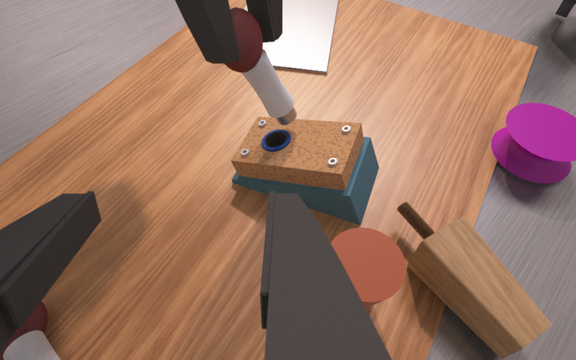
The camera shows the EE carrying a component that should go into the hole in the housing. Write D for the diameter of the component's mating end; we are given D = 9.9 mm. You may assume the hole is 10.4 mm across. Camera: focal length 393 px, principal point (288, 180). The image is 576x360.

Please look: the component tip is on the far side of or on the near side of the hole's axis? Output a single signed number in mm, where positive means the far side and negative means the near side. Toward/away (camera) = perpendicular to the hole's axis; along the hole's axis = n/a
5.9
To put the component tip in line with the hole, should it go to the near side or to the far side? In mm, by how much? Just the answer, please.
near side, 5.9 mm
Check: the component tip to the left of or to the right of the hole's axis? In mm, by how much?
right, 8.7 mm
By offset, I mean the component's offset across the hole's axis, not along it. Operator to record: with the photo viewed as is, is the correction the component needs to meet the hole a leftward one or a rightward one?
Leftward
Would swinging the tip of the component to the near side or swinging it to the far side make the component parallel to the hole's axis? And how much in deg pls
near side, 1.1 degrees
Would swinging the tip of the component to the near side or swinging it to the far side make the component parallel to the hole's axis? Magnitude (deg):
near side, 1.1 degrees
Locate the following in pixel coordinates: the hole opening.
(275, 139)
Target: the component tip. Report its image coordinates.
(287, 117)
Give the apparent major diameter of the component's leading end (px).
20 px
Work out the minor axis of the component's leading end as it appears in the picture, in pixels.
12 px
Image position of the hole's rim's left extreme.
(265, 142)
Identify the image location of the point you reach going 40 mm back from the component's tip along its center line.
(245, 50)
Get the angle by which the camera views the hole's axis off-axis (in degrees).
50.5 degrees
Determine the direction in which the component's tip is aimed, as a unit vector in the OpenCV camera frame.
[0.42, 0.57, 0.71]
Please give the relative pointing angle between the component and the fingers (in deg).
25.9 degrees
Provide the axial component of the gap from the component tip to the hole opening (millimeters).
5.1 mm
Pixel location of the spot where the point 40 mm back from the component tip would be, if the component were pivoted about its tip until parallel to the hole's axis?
(263, 41)
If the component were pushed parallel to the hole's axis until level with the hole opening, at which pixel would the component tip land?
(290, 125)
